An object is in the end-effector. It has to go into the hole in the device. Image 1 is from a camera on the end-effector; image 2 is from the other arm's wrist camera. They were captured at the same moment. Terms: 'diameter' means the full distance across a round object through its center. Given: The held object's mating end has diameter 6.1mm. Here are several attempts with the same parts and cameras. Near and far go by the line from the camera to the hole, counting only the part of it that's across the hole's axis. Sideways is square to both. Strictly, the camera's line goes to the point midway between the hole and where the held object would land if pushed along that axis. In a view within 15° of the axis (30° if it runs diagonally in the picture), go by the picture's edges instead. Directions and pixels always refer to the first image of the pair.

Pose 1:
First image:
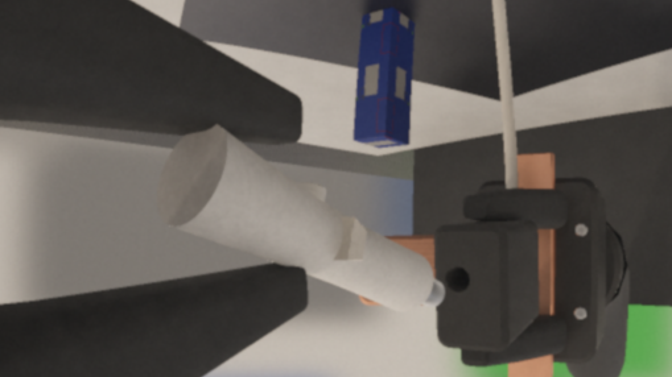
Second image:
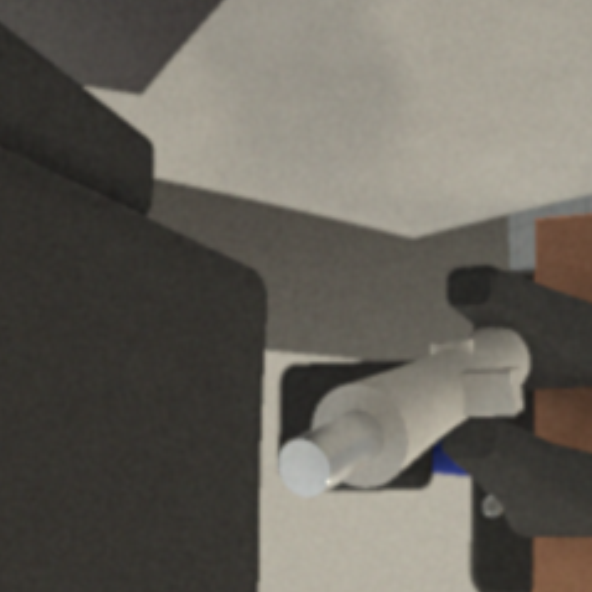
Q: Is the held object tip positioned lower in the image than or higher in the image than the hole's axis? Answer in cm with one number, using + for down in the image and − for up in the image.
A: +0.09
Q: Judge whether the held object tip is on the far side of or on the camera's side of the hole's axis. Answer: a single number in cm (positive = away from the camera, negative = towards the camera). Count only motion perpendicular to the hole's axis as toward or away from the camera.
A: -0.19

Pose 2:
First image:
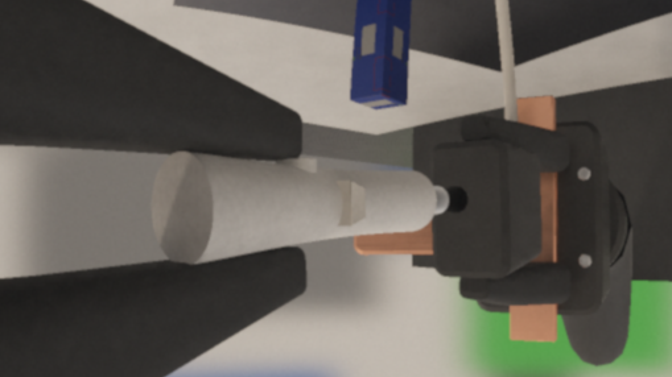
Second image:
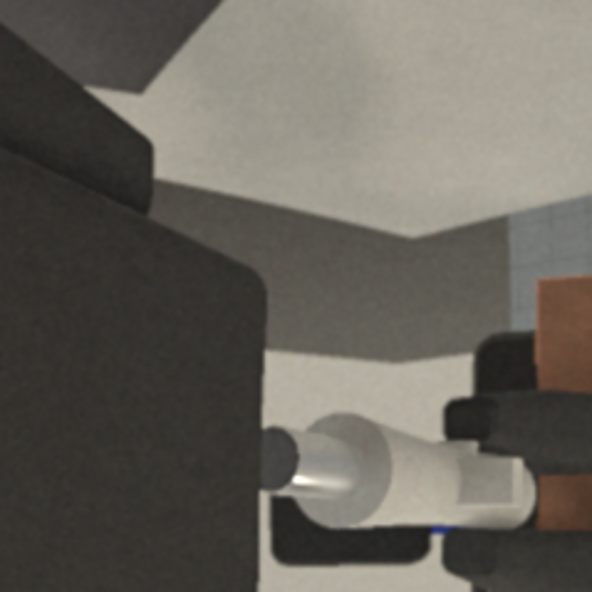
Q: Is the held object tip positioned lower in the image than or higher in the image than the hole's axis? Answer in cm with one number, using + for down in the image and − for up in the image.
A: 0.00
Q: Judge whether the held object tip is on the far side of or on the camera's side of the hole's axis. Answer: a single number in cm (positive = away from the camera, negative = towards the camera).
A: 0.00
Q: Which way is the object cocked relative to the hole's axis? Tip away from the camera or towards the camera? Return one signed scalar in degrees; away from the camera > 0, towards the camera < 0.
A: 0
